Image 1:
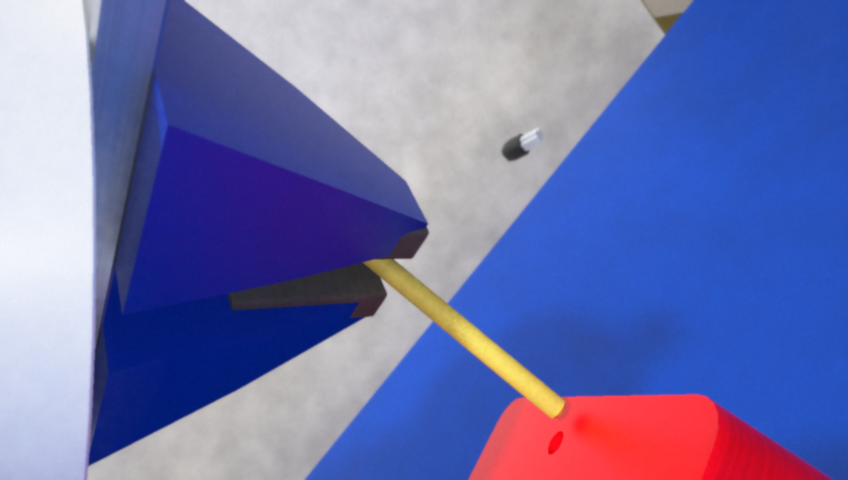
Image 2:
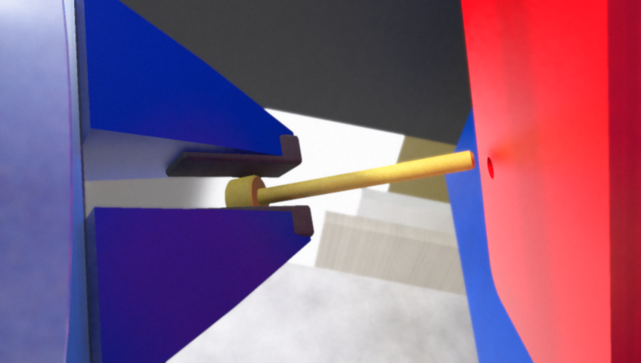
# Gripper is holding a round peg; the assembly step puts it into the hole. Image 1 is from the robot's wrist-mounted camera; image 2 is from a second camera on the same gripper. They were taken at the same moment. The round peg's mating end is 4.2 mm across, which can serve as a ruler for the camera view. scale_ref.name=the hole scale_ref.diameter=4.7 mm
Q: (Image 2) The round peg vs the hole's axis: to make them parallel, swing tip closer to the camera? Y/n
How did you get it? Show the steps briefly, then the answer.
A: Tip at [473, 159]
50 mm back along its center line: [264, 196]
If it were straight, that would be at [255, 199]
The difference has a component of 7.6 px farther from the camera
At about 1.11 px/mm, that's 7.6 / 1.11 = 6.8 mm
Its tail end leans asin(6.8 / 50) = 8° that way, so its tip points closer to the camera
Answer: no

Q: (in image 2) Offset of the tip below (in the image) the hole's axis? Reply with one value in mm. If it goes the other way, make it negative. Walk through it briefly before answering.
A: Tip at [473, 159], hole at [490, 167]
Gap along the axis ≈ 2.0 mm
Pushed straight in, it lands at [483, 157]
Its miss has a component of 11.3 px up in the image
Scale that way ≈ 4.7 px/mm
Offset = 11.3 / 4.7 = 2.4 mm
Answer: -2.4

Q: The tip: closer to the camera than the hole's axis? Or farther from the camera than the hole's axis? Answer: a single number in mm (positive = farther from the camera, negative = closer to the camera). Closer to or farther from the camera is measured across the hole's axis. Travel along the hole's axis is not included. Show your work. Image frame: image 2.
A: Image 2: tip at [473, 159], hole at [490, 167]
Image 1: tip at [560, 411], hole at [555, 442]
Let g be the gap along the axis, d the offset away from image 2's camera, and s the offset downward in image 2
s ≈ -2.4 mm
In image 2 it looks 3.0 mm out along the axis: 0.97 g + 0.22 d = 3.0
In image 1 it looks -5.3 mm across the axis (down is positive): -0.86 d + 0.51 s = -5.3
Solving: g = 2.0 mm, d = 4.7 mm
Answer: 4.7
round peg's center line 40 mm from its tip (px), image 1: [392, 273]
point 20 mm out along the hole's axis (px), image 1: [464, 384]
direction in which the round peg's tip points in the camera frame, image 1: [0.77, 0.64, -0.02]
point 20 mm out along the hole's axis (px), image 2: [394, 185]
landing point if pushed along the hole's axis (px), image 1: [569, 417]

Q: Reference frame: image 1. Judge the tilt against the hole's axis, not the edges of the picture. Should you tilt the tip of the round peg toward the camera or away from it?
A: away

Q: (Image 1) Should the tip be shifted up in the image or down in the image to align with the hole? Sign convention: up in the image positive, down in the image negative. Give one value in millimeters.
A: -5.2

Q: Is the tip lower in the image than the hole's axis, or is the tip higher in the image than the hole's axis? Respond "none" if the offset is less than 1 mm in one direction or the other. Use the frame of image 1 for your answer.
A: higher

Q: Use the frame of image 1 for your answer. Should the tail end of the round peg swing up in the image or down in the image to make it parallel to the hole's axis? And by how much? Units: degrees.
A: down, 7°

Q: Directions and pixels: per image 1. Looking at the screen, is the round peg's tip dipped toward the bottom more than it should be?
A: Yes

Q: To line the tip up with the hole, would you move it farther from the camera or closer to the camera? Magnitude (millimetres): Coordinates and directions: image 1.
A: closer, 0.5 mm
